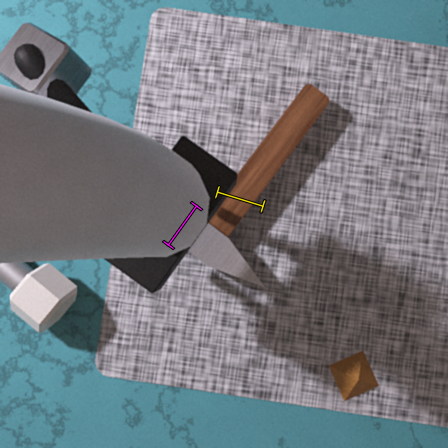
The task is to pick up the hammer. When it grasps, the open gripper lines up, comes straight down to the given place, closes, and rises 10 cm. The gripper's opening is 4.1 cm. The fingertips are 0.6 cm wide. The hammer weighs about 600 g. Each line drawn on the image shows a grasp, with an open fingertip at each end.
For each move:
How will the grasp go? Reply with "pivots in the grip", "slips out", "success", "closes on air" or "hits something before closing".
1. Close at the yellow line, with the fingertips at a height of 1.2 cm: pivots in the grip
